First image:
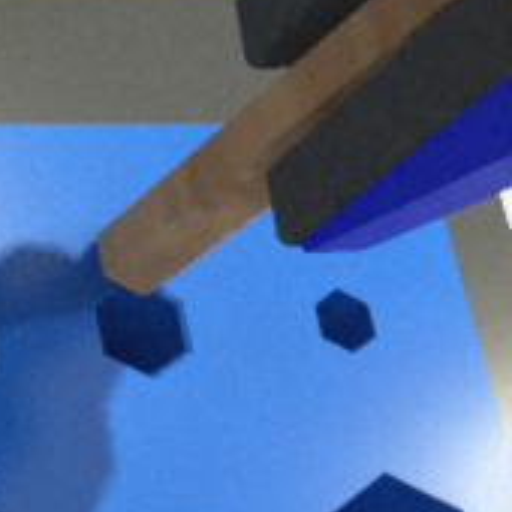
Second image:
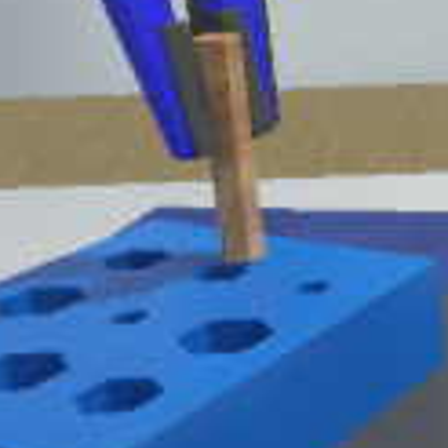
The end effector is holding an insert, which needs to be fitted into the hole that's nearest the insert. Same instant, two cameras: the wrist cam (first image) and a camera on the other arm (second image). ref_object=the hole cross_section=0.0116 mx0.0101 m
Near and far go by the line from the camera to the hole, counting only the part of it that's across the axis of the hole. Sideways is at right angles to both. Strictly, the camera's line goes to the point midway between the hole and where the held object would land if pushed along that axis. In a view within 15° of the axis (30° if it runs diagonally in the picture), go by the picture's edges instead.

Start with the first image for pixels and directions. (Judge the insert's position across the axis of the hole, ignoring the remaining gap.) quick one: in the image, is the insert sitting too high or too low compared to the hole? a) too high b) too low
a
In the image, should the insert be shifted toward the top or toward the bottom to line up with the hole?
Toward the bottom
